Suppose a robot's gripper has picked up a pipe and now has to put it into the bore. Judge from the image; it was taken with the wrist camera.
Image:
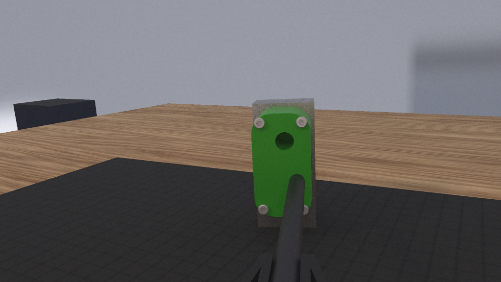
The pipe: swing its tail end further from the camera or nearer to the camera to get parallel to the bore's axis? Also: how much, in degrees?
further, 3°

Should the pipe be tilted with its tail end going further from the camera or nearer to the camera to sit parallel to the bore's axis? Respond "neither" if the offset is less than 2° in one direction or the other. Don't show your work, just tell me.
further

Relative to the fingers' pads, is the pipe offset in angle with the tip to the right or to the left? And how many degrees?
0°

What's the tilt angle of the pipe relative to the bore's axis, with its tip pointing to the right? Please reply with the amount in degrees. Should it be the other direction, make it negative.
1

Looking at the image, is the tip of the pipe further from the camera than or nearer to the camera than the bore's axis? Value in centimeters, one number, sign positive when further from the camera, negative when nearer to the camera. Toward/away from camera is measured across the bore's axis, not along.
2.1

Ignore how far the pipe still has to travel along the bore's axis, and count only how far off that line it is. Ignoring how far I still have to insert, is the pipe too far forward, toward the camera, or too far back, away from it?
It's too far back.

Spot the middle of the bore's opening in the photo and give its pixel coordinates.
(284, 141)

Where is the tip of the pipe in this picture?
(297, 181)

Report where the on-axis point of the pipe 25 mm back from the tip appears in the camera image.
(295, 194)

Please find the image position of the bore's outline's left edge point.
(275, 139)

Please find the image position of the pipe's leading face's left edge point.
(289, 180)

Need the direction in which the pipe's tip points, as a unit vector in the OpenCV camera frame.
[0.14, -0.17, 0.97]

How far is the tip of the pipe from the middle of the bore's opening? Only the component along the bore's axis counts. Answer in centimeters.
Unclear from nearly end-on: roughly 0 to 2.6 cm. A side view would settle it.

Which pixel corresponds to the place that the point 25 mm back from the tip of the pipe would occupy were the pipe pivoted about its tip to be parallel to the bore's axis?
(295, 196)

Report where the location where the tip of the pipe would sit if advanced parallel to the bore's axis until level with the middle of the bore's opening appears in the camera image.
(297, 177)
